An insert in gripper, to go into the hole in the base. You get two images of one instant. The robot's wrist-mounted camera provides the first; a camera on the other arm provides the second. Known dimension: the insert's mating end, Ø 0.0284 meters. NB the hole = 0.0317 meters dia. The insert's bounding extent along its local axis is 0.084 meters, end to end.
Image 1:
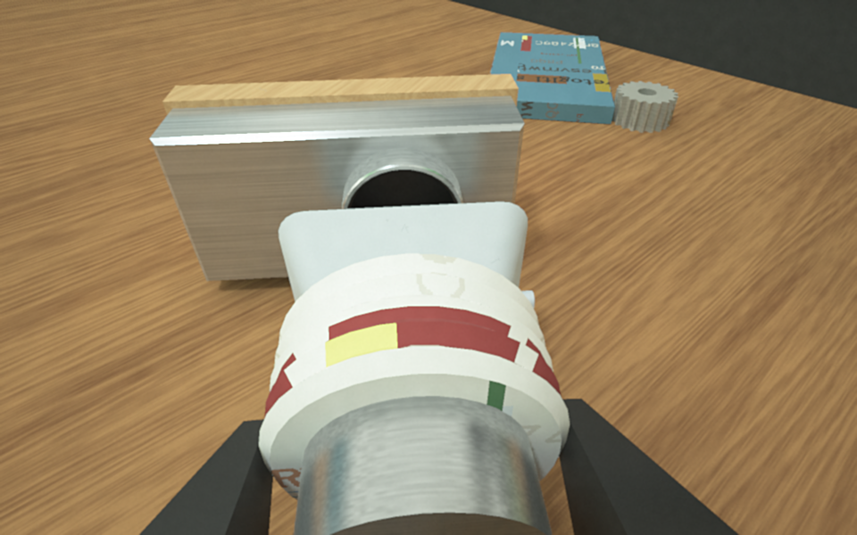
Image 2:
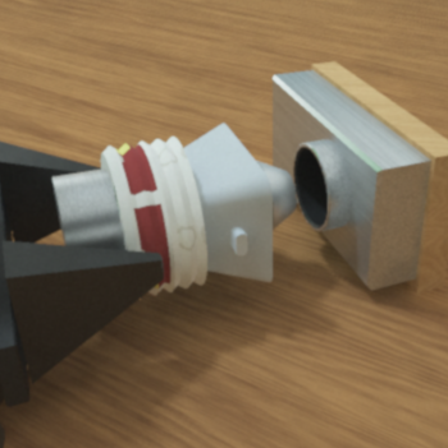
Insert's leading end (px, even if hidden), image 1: (404, 239)
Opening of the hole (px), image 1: (403, 219)
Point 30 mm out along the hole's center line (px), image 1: (407, 289)
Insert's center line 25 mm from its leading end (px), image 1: (408, 301)
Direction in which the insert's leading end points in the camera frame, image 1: [-0.07, -0.65, 0.76]
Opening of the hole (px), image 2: (310, 187)
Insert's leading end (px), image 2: (288, 191)
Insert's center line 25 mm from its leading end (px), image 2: (227, 203)
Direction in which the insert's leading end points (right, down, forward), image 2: [0.90, -0.18, 0.39]
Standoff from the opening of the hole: 9 mm
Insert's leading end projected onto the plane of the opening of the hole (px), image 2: (310, 187)
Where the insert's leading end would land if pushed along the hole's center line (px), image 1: (403, 219)
